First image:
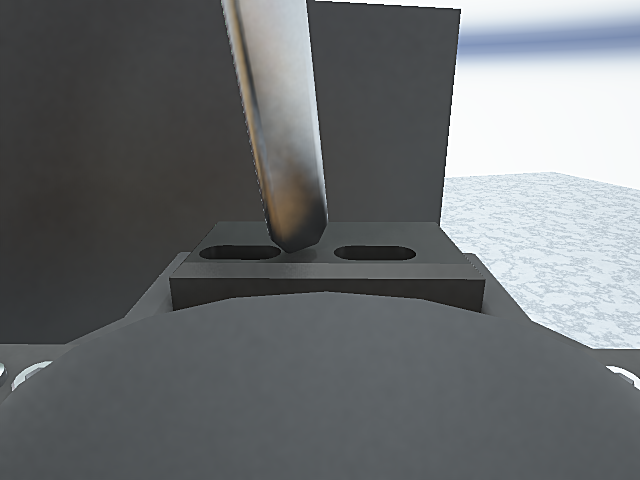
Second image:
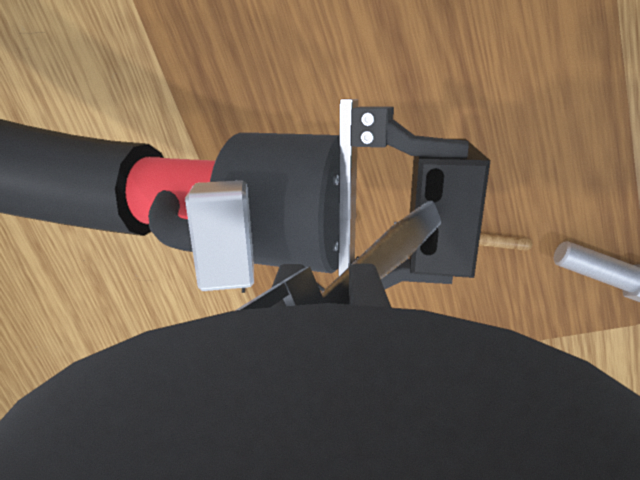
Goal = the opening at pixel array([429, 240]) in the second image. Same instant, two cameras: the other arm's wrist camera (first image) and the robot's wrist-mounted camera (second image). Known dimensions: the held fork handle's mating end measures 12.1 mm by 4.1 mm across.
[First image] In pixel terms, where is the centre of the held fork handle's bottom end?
(301, 245)

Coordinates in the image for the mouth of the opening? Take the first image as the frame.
(374, 252)

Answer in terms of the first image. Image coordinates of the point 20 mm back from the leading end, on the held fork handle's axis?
(287, 149)

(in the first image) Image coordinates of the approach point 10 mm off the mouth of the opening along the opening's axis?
(376, 202)

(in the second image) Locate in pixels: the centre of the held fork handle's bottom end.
(434, 211)

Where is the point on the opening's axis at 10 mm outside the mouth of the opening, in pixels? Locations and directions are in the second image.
(430, 247)

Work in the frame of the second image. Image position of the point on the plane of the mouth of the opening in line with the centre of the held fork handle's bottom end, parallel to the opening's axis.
(434, 211)

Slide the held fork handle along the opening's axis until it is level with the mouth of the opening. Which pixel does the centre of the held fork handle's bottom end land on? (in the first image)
(301, 250)

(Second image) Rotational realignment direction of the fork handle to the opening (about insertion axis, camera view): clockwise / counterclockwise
clockwise

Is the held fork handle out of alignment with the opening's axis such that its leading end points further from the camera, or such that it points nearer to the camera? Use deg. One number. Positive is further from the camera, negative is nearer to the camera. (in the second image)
+9

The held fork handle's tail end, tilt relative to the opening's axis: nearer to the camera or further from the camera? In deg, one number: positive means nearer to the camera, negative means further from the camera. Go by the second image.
+9

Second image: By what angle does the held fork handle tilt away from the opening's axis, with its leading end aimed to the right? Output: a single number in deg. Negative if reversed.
+13

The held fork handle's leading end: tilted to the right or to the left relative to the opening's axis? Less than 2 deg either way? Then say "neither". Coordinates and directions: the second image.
right

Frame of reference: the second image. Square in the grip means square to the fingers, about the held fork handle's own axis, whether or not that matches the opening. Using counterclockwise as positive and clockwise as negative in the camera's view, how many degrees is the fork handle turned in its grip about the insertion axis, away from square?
+25°

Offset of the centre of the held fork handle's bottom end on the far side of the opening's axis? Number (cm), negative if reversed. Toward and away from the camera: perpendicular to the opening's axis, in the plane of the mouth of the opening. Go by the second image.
-1.3

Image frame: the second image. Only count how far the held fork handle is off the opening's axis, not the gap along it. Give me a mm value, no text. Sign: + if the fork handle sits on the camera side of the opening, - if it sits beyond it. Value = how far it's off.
13
